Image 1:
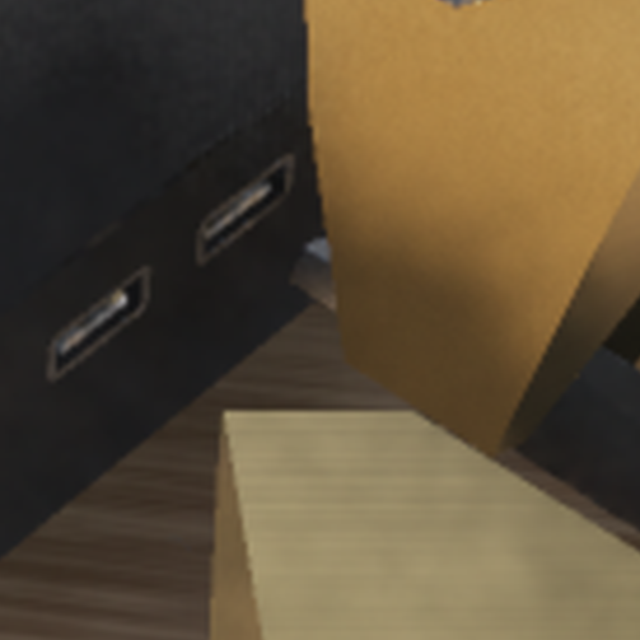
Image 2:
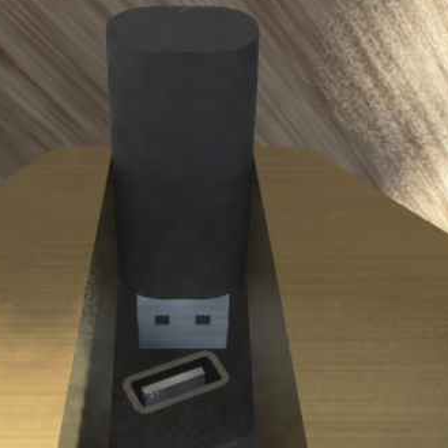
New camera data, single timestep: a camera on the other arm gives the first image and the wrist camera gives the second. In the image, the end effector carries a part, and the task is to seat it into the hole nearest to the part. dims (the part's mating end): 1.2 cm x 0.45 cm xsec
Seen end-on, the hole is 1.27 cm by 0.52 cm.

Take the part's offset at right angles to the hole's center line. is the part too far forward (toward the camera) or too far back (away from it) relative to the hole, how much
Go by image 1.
too far forward, 2 mm
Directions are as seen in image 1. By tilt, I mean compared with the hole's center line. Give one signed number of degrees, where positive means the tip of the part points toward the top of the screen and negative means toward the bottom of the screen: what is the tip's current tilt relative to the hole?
-2.3
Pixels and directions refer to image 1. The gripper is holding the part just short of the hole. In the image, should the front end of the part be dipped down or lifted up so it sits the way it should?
up
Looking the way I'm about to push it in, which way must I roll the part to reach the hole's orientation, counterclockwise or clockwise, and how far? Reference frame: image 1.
Counterclockwise, 25.3°.
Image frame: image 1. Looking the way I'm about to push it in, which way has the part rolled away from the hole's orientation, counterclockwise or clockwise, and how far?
Clockwise, 25.3°.
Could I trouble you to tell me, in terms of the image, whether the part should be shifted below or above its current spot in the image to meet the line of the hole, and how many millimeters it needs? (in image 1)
Below, 1 mm
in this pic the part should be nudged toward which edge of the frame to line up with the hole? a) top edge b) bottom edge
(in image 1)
b
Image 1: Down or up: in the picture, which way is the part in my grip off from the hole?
up
